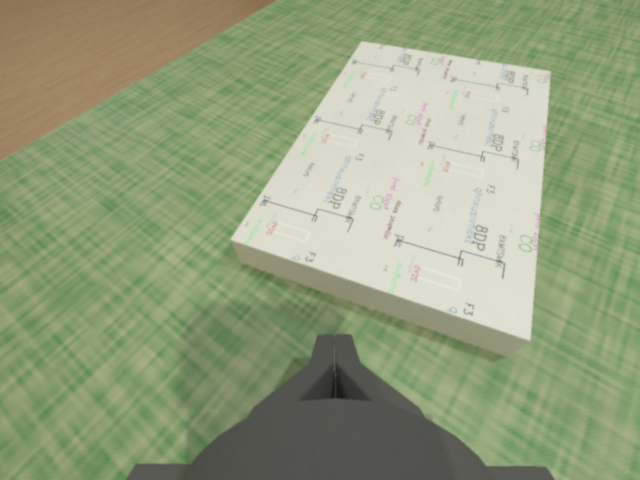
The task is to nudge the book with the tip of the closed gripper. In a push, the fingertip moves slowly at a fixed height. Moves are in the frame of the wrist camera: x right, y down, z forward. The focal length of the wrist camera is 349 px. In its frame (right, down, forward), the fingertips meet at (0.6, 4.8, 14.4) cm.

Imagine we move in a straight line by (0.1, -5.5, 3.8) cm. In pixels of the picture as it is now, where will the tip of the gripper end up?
(334, 227)

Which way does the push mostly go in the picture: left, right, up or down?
up

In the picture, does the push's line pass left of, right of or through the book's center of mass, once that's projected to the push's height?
Left of it

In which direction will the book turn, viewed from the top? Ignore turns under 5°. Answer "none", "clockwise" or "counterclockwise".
clockwise
